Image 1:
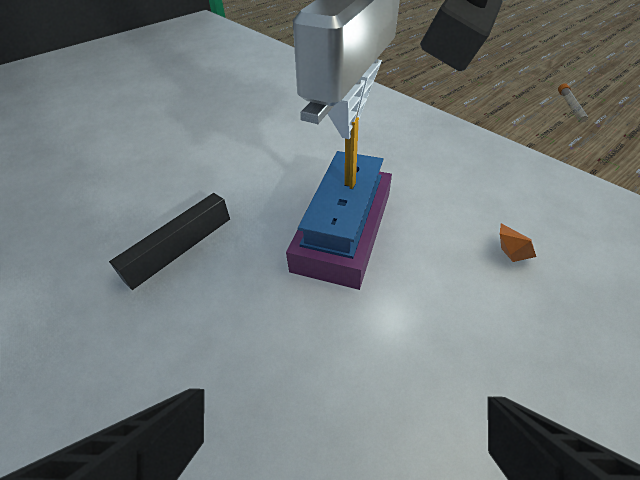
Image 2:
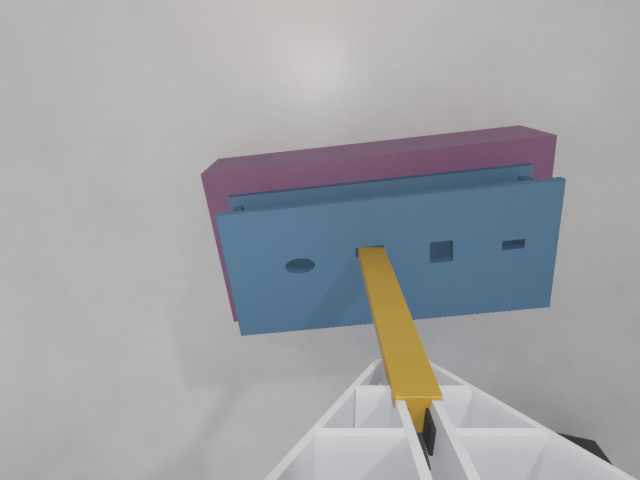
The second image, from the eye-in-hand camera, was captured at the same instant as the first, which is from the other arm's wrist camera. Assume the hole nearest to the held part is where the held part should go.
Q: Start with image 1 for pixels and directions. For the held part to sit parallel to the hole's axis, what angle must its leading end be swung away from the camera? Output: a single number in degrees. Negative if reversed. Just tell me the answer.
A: 0
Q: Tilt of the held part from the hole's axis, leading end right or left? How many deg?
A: 0 deg
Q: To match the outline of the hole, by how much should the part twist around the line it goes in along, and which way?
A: Anticlockwise, 6°.
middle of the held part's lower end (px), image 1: (349, 185)
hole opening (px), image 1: (349, 185)
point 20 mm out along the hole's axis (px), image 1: (350, 166)
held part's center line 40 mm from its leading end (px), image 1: (350, 146)
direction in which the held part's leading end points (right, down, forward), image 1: [0.04, 0.68, 0.73]
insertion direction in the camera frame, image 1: [0.04, 0.68, 0.73]
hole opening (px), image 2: (370, 258)
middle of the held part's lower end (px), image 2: (370, 259)
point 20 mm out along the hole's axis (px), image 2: (378, 290)
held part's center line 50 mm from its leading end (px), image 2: (401, 363)
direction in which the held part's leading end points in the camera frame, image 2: [-0.01, -0.37, 0.93]
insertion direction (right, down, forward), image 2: [0.00, -0.38, 0.93]
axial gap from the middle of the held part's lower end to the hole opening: 0.2 mm
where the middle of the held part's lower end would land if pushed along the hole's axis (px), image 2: (370, 258)
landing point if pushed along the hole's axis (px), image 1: (349, 185)
